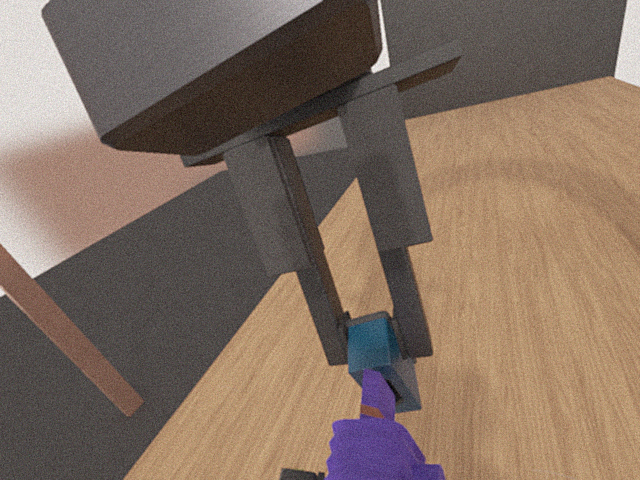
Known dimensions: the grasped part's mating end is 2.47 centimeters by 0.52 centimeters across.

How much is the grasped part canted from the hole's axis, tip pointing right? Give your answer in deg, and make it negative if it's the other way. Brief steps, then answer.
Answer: Tip at (381, 384)
30 mm back along its center line: (378, 469)
If it were straight, that would be at (388, 472)
The difference has a component of 9.8 px left
At about 3.04 px/mm, that's 9.8 / 3.04 = 3.2 mm
Its back end leans asin(3.2 / 30) = 6° that way, so its tip points right
=> +6

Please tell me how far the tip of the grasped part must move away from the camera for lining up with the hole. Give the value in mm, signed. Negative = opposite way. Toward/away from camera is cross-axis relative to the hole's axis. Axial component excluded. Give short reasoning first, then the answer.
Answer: Tip at (381, 384), hole at (387, 392)
Gap along the axis ≈ 3.8 mm
Pushed straight in, it lands at (380, 375)
Its miss has a component of 16.6 px toward the camera
Scale that way ≈ 1.17 px/mm
Offset = 16.6 / 1.17 = 14.2 mm
=> +14.2

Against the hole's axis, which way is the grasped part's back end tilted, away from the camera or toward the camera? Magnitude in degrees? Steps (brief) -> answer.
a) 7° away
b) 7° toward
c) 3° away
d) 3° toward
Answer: If it were straight, the grasped part would be seen about 63° from end-on
It's seen about 60° from end-on
Its back end leans 63 - 60 = 3° toward the camera, so its tip points away from the camera
=> d
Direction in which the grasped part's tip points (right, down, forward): [0.20, -0.58, 0.79]
